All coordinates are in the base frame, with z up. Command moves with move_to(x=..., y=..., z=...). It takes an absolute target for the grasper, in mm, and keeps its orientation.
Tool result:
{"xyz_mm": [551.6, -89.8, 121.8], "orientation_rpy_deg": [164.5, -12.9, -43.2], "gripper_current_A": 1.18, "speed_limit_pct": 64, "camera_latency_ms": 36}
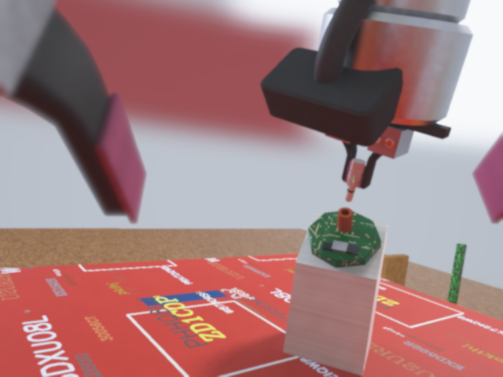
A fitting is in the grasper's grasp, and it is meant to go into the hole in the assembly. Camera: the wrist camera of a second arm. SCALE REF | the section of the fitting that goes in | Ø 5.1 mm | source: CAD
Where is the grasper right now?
[551.6, -89.8, 121.8]

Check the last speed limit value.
64%
